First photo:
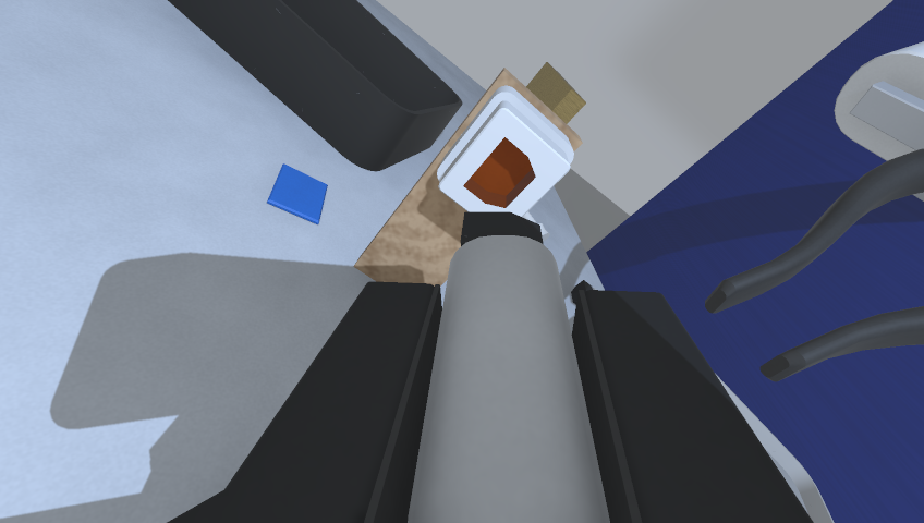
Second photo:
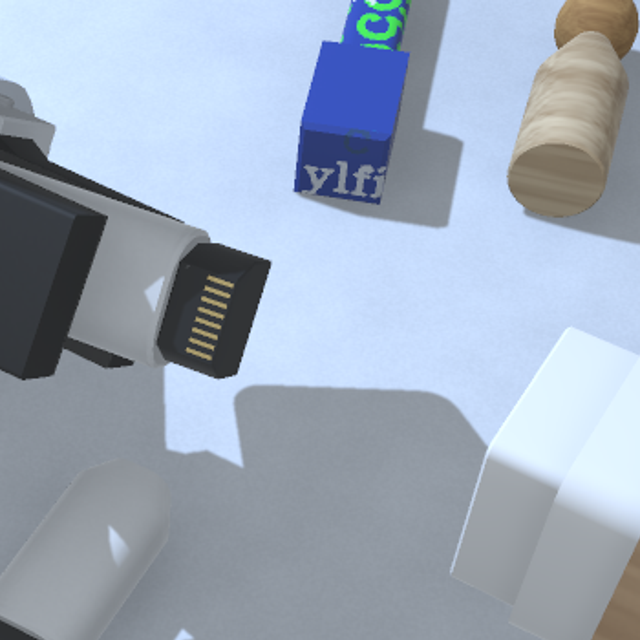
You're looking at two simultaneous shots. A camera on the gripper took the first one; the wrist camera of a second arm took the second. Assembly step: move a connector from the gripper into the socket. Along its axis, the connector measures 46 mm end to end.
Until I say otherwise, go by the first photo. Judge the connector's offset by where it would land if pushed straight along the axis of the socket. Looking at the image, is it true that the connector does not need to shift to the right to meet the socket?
Yes
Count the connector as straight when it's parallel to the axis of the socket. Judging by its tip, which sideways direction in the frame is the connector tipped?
Left
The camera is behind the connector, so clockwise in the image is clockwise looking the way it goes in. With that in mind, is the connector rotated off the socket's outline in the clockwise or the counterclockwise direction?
It's rotated off in the counterclockwise direction.
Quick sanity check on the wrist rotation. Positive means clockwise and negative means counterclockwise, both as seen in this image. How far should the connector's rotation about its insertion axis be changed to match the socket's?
40°
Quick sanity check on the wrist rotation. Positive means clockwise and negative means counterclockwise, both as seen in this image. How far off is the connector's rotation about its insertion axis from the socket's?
-40°
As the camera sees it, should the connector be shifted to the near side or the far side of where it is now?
the far side
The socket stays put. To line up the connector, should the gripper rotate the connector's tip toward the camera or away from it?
Rotate the tip 4° away from the camera.
